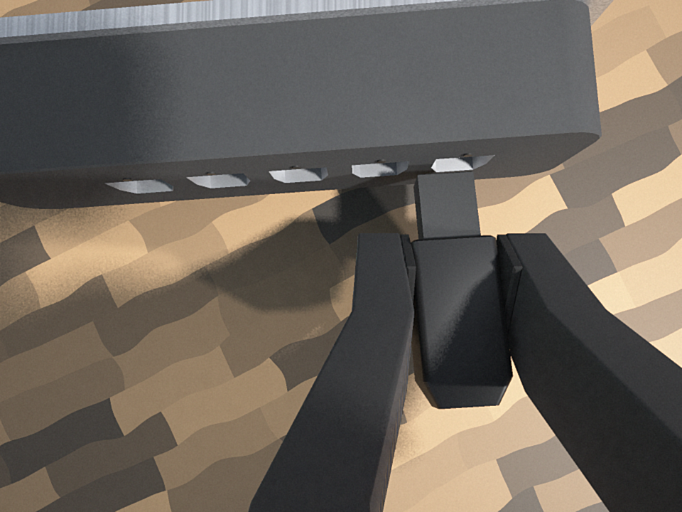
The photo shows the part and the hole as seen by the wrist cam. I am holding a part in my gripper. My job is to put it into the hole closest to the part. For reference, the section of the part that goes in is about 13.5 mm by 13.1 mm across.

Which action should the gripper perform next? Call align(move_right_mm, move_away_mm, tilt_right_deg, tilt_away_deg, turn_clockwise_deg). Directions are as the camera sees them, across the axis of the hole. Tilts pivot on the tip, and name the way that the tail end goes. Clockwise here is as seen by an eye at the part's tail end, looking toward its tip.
align(5.0, -0.3, -2, 8, -2)

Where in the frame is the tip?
x=440, y=182

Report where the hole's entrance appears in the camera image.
x=459, y=164

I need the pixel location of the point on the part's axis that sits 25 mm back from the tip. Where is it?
x=451, y=282

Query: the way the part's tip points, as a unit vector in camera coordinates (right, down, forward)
[-0.06, -0.98, 0.21]

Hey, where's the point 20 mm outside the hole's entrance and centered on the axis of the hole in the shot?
x=466, y=245

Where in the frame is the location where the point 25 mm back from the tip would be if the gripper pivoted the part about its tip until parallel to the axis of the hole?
x=448, y=283

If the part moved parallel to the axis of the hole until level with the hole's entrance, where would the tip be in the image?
x=439, y=166
